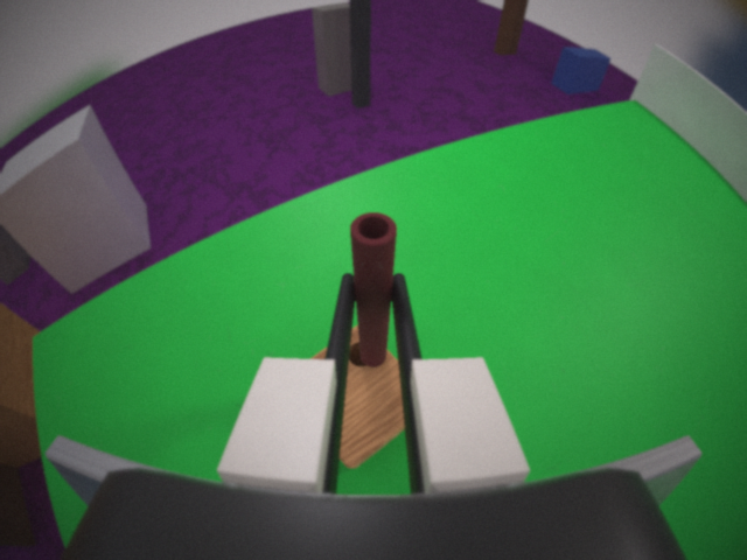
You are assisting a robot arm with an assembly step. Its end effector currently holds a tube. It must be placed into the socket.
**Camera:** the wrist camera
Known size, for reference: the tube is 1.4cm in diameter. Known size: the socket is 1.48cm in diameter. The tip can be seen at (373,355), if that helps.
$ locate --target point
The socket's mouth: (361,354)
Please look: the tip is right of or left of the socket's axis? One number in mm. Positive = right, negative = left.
6.6

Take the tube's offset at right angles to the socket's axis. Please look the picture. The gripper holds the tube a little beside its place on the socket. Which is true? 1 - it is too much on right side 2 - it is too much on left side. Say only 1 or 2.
1

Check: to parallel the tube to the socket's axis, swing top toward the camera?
Yes

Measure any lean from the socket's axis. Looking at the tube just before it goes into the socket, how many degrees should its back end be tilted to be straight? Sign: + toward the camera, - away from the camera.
+3°

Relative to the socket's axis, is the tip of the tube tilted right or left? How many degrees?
Right, 1°

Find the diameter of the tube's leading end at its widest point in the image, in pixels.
26 px

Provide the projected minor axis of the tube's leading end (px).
24 px

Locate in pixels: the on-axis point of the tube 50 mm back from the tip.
(373,308)

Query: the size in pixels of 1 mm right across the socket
1.8

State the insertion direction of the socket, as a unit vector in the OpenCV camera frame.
[-0.01, 0.53, 0.85]

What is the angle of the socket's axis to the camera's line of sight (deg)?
20°

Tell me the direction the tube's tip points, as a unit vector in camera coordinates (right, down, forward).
[0.00, 0.57, 0.82]

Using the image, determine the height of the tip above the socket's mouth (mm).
1.9 mm

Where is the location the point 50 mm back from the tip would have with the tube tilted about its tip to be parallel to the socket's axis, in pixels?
(374,314)

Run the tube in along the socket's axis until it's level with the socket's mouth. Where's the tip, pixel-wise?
(373,356)

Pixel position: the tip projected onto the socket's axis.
(361,352)
